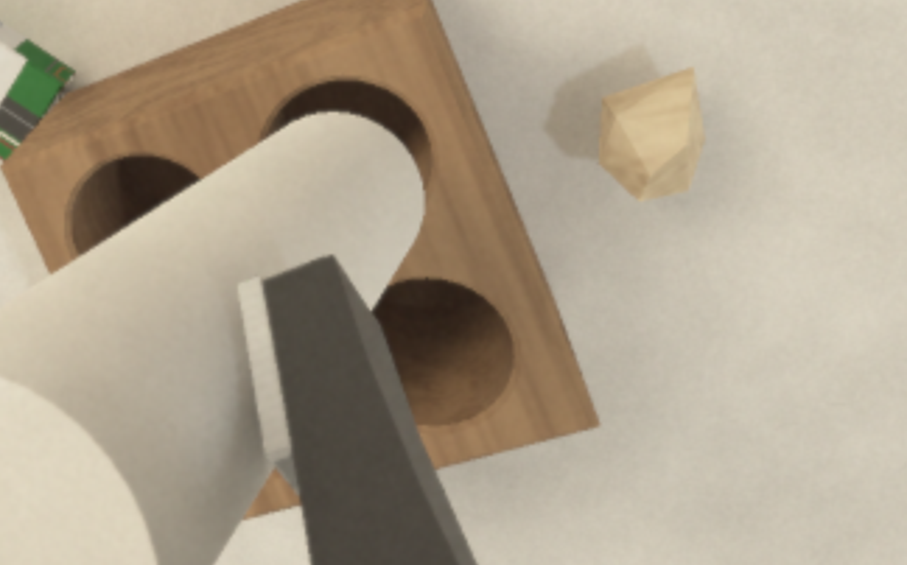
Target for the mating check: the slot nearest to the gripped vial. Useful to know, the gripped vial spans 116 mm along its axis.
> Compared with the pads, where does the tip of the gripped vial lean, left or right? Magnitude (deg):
Right, 7 degrees
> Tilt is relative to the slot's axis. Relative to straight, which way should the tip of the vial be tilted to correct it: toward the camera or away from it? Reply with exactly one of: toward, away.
toward
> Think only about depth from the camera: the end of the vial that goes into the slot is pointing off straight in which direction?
Away from the camera
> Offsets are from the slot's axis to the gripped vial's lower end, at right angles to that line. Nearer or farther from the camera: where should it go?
farther
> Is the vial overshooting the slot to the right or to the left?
left
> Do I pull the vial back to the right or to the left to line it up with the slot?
right
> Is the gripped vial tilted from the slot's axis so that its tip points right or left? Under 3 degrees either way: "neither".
Right
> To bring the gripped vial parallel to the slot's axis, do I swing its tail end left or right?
Right
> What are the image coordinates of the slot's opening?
x=346, y=161
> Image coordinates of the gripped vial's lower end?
x=337, y=195
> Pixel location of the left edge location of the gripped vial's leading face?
x=262, y=187
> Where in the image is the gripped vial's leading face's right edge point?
x=416, y=203
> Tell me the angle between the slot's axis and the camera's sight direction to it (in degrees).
18 degrees
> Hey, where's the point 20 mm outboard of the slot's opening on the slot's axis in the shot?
x=344, y=200
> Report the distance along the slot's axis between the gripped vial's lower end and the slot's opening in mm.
25 mm
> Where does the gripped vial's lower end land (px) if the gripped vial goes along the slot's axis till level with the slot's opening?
x=340, y=146
